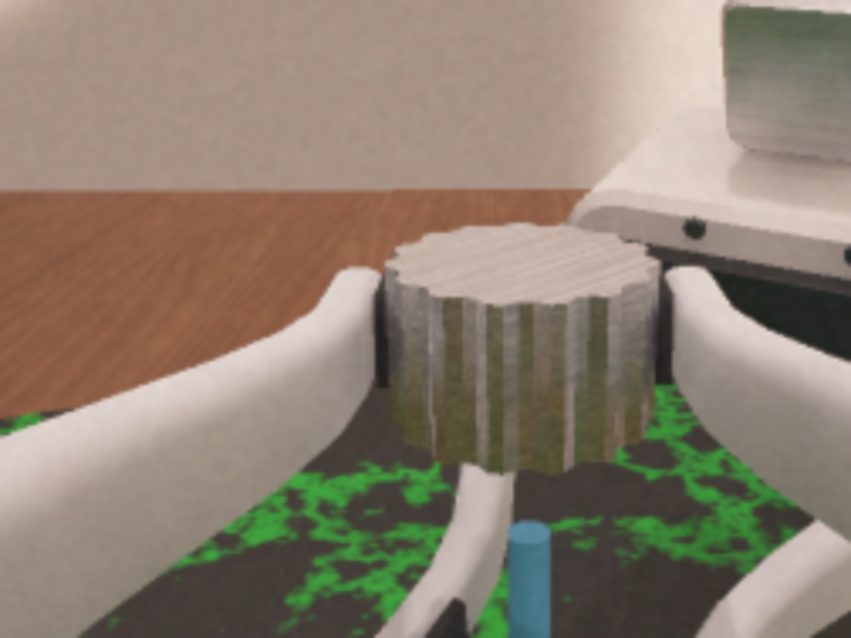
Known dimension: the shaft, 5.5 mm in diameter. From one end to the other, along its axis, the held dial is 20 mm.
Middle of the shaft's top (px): (528, 532)
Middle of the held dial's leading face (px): (522, 410)
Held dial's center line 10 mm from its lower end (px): (522, 336)
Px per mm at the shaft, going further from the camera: 4.1
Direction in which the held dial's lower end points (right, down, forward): [0.00, 0.96, 0.27]
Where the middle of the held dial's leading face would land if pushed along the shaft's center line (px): (522, 526)

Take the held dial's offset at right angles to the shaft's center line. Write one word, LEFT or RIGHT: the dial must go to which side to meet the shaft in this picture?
RIGHT

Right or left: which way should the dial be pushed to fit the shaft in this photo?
It should be pushed to the right.
